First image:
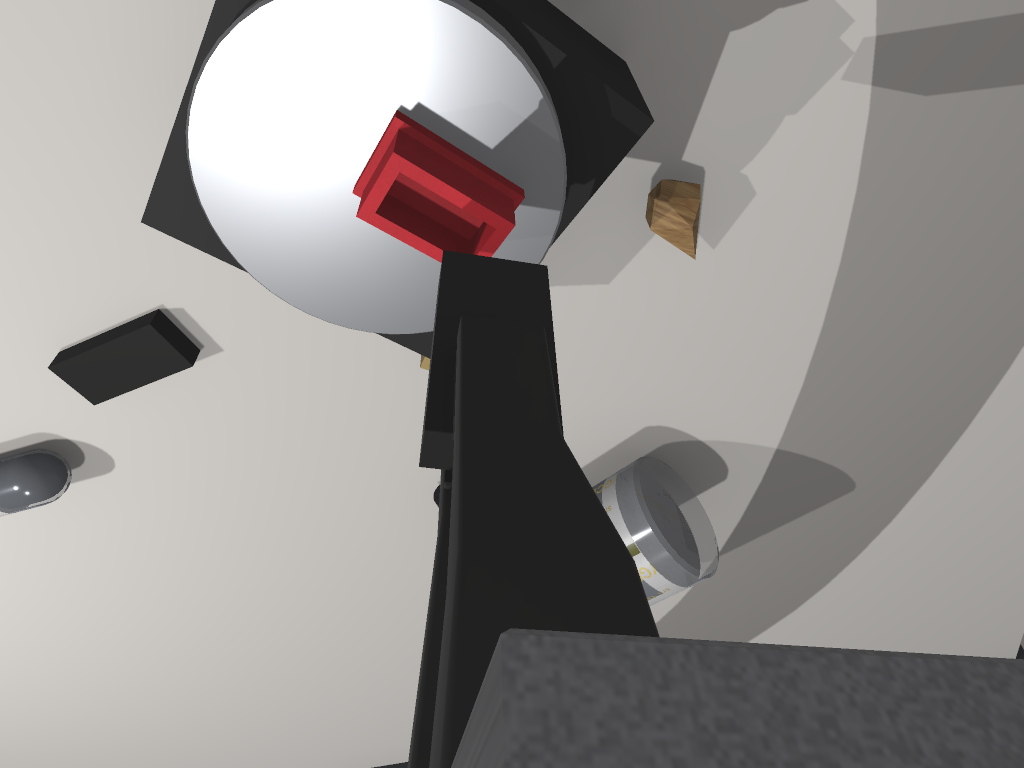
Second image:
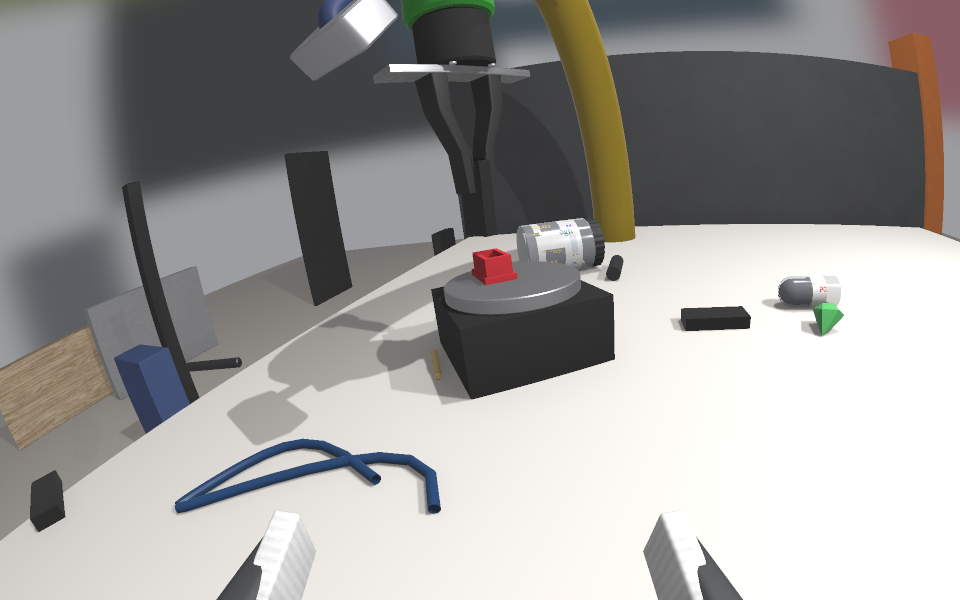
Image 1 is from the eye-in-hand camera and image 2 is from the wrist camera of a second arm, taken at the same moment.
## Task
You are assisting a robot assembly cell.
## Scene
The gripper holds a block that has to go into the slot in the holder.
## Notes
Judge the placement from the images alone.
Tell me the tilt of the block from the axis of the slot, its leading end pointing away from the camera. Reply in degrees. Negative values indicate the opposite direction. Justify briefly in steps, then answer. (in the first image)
Leading end at (492, 275)
10 mm back along its center line: (491, 302)
If it were straight, that would be at (492, 301)
The difference has a component of 0.9 px farther from the camera
At about 3.72 px/mm, that's 0.9 / 3.72 = 0.2 mm
Its back end leans asin(0.2 / 10) = 1° that way, so its leading end points closer to the camera
Answer: -1
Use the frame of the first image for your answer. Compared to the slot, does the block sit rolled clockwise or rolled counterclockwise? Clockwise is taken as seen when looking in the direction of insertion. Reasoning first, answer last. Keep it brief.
Across its leading end, its midline runs from (440, 267) to (542, 282)
Matched to the slot, that would run from (447, 250) to (533, 298)
So it's rolled about 24° counterclockwise
Answer: Counterclockwise
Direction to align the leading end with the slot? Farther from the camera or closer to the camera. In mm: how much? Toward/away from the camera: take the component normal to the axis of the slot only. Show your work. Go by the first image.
The first image: leading end at (492, 275), slot at (436, 221)
The second image: leading end at (481, 235), slot at (490, 253)
Let g be the gap along the axis, d the offset away from the first image's camera, and s the offset to the right in the first image
s ≈ 13.4 mm
In the first image it looks 10.4 mm out along the axis: 0.49 g + 0.87 d - 0.07 s = 10.4
In the second image it looks 14.2 mm out along the axis: 0.98 g + 0.14 d + 0.13 s = 14.2
Solving: g = 11.8 mm, d = 6.4 mm
Answer: Closer, 6.4 mm
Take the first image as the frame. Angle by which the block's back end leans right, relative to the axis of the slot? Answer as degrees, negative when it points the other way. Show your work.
Leading end at (492, 275)
10 mm back along its center line: (491, 302)
If it were straight, that would be at (492, 301)
The difference has a component of 0.6 px left
At about 4.56 px/mm, that's 0.6 / 4.56 = 0.1 mm
Its back end leans asin(0.1 / 10) = 1° that way, so its leading end points right
Answer: -1
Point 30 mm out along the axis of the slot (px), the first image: (428, 296)
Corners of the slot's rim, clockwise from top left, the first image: (399, 172), (496, 229), (469, 265), (375, 213)
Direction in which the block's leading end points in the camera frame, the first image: [0.00, -0.70, 0.71]
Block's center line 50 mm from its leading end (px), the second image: (473, 166)
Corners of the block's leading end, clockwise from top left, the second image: (466, 235), (476, 233), (497, 234), (486, 237)
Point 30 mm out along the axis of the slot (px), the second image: (485, 211)
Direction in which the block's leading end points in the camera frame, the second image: [0.11, 0.95, 0.30]
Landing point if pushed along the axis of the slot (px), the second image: (483, 250)
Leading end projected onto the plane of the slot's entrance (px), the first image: (491, 248)
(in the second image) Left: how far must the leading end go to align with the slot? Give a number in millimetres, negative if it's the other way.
-4.9
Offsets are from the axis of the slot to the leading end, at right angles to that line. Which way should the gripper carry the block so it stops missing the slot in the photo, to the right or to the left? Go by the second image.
It should carry it to the right.
